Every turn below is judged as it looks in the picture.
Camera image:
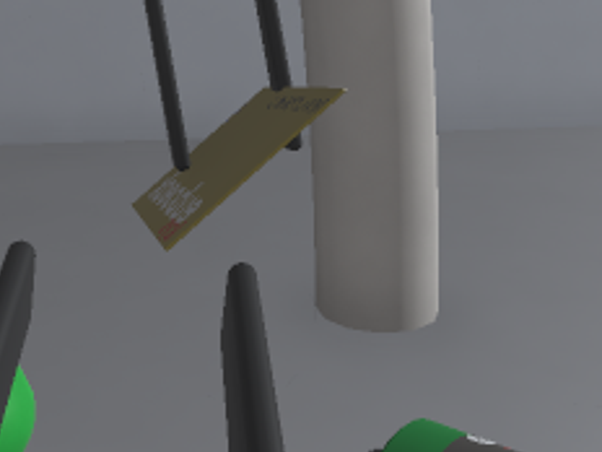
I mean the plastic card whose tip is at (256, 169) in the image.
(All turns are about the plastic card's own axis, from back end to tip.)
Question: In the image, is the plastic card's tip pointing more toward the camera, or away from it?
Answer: Toward
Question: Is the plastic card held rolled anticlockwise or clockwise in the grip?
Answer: Anticlockwise
